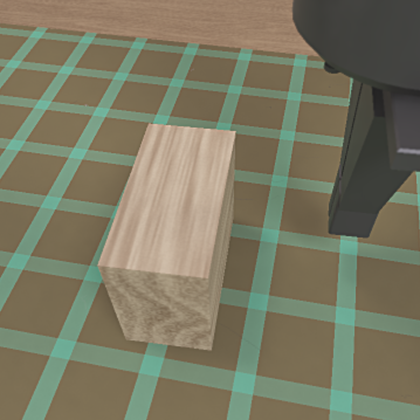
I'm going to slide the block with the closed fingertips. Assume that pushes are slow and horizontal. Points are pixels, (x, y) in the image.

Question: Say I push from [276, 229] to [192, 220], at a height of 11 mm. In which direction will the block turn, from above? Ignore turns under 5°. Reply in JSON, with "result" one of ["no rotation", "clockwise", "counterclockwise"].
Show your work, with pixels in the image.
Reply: In the image, it goes mostly left.
The center of mass is at [180, 236]. Projected to the push's height, it's at [182, 259].
The push's line passes above the center of mass.
Pushing left, above the center of mass, turns it counterclockwise.
Answer: {"result": "counterclockwise"}
